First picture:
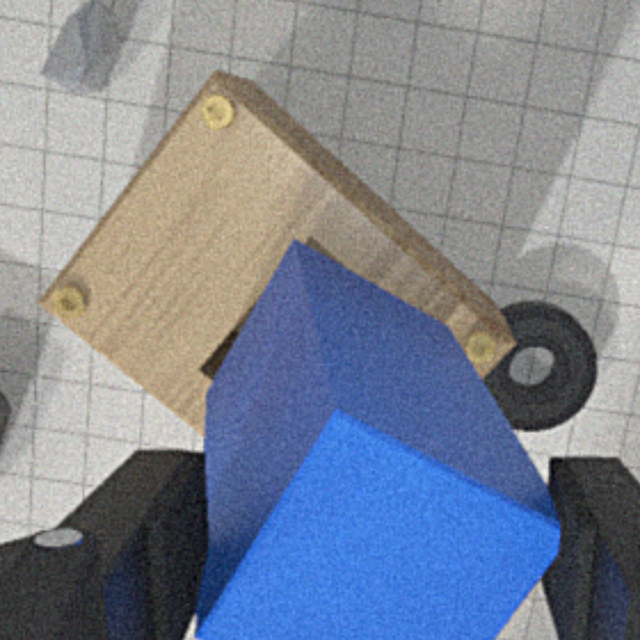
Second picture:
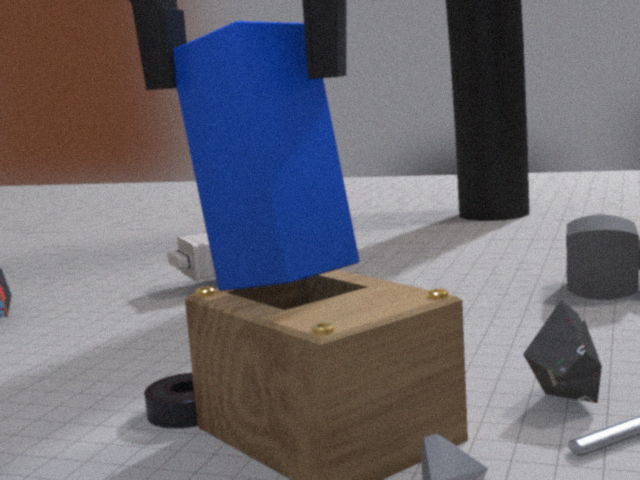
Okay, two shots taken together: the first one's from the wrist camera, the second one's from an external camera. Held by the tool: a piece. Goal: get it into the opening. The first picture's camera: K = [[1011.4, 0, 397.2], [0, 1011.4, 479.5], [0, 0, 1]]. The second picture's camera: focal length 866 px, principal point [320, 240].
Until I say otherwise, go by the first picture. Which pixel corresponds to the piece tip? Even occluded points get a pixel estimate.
[327, 358]
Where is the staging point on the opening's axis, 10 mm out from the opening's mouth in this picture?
[317, 373]
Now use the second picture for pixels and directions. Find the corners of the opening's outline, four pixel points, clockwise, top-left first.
[225, 292], [306, 272], [369, 286], [284, 310]
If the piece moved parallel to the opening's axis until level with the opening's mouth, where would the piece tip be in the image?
[290, 291]
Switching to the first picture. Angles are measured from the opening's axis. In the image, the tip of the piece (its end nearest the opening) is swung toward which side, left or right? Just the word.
left
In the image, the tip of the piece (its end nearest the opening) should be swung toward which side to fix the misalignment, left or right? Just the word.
right
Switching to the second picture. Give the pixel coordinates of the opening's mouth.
[296, 289]
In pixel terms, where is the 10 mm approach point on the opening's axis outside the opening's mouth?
[294, 262]
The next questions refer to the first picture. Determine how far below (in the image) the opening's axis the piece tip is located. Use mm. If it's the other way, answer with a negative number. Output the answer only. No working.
-2
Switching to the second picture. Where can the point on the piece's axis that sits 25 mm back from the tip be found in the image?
[275, 208]
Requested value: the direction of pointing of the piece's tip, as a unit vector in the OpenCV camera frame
[0.20, 0.98, 0.04]
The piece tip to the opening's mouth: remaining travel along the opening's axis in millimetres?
5 mm
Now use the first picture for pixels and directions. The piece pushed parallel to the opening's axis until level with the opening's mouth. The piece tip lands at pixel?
[329, 353]
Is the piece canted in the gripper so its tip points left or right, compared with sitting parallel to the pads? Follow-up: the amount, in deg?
9.1° left
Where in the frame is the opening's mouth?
[321, 362]
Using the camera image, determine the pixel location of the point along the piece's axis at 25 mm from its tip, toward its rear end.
[339, 405]
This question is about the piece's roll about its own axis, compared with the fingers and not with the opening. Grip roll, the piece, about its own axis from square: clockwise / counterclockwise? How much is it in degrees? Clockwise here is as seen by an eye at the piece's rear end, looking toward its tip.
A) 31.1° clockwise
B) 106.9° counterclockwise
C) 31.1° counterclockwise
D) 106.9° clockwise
A
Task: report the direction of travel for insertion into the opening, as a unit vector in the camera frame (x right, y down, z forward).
[0.01, -0.33, 0.94]
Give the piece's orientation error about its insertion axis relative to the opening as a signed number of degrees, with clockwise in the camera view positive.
-10.2°
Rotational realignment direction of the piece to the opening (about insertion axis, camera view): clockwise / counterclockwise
clockwise
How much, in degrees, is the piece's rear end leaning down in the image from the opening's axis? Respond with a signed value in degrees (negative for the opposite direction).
7.5
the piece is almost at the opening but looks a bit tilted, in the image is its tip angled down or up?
its tip is angled up.
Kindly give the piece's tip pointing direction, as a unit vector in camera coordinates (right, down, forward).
[-0.15, -0.45, 0.88]
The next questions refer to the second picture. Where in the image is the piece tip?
[289, 277]
